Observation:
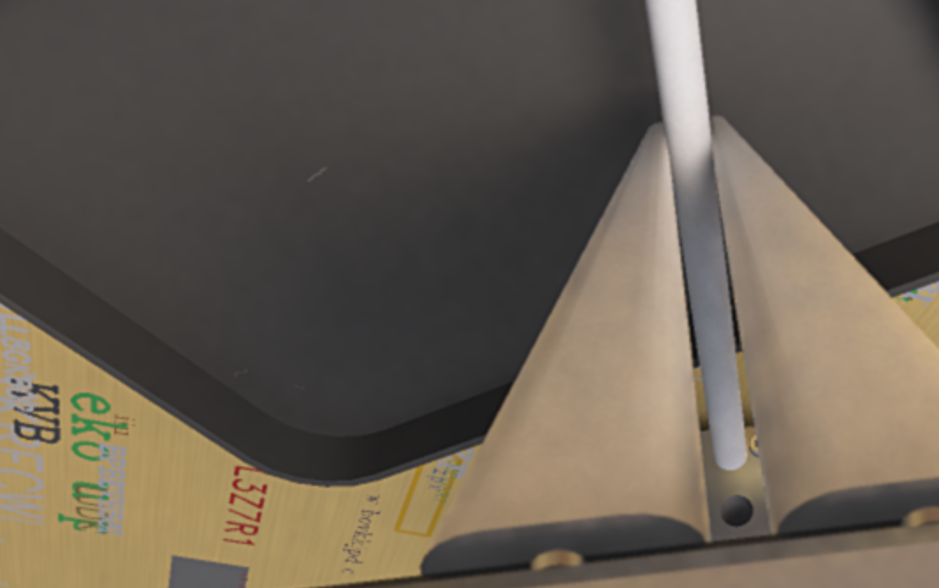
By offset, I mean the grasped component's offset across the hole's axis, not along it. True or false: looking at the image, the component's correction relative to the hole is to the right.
False

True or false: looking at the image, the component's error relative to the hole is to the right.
True

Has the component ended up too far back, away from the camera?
Yes

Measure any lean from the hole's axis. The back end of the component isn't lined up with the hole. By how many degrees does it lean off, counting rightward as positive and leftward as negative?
+3°
